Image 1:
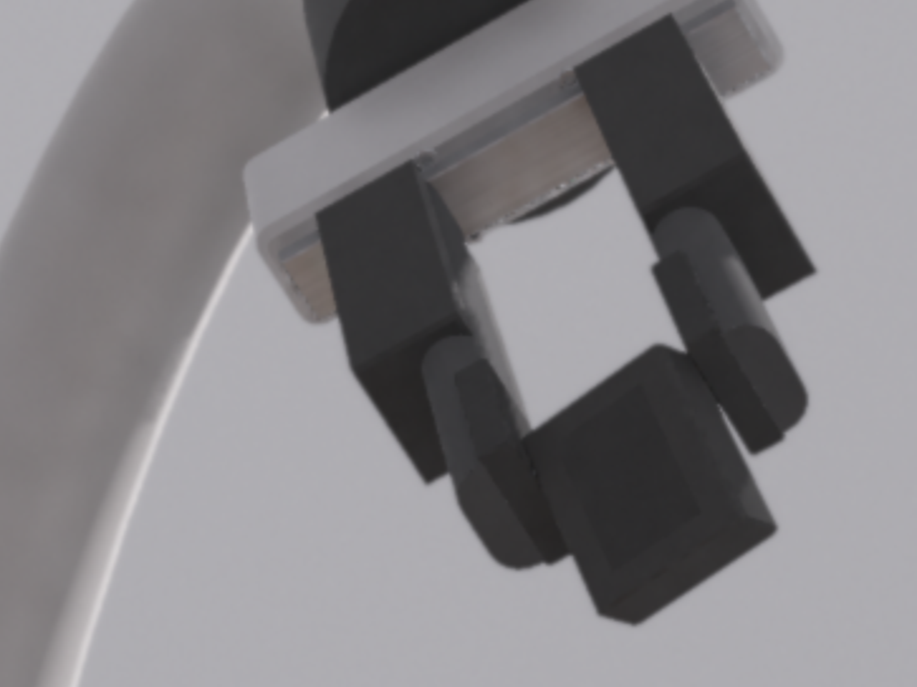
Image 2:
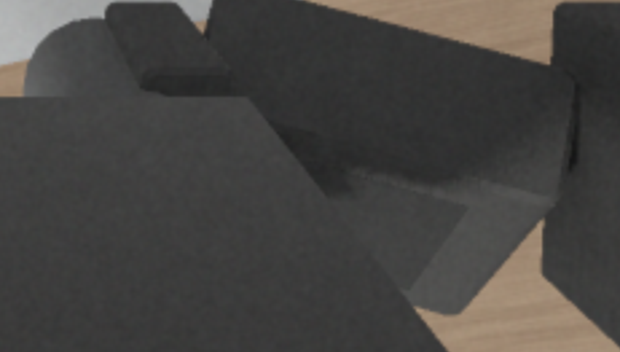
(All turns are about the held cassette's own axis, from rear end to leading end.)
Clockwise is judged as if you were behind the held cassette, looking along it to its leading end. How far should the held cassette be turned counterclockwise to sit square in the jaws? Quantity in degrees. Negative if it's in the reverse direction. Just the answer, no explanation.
18
